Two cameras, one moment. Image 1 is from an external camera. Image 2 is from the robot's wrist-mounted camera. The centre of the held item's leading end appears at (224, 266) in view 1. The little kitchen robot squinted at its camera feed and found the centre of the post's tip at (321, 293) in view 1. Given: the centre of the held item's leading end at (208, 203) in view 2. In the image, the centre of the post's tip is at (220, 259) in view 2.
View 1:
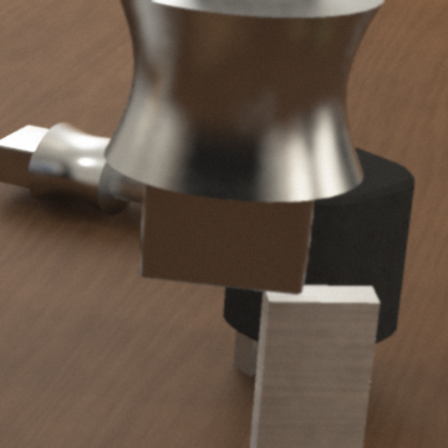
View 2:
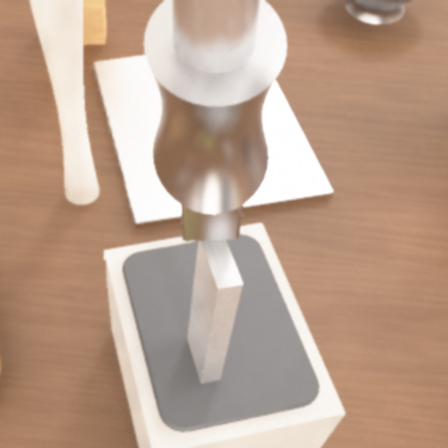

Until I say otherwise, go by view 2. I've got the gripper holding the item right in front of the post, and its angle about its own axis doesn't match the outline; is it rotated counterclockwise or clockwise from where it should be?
It's rotated 12.8° clockwise from where it should be.
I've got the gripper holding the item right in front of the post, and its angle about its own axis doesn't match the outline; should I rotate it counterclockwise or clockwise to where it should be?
Rotate it 12.8° counterclockwise.
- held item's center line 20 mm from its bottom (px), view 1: (235, 131)
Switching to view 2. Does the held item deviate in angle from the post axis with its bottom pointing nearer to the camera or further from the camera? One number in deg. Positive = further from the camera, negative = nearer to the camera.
1.4
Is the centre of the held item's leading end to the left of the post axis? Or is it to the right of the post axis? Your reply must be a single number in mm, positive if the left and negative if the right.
4.6
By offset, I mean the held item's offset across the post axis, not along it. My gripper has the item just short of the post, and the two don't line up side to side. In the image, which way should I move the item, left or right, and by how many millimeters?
Right, 4.6 mm
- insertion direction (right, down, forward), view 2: [0.00, 0.52, 0.86]
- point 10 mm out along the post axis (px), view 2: (225, 228)
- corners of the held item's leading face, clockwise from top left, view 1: (151, 238), (308, 256), (301, 296), (136, 277)
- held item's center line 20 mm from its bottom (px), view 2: (210, 132)
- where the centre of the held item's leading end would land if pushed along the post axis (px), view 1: (222, 290)
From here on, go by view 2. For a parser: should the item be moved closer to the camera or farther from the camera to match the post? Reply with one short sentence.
It should be moved closer to the camera.
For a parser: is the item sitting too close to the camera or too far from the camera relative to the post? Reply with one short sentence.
It is too far from the camera.
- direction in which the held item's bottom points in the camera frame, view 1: [-0.03, 0.86, 0.50]
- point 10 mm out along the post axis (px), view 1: (328, 226)
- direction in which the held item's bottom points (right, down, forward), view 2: [0.07, 0.50, 0.86]
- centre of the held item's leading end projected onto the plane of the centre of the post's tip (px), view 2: (206, 214)
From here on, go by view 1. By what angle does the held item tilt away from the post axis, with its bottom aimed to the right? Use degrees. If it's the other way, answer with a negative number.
-0.6
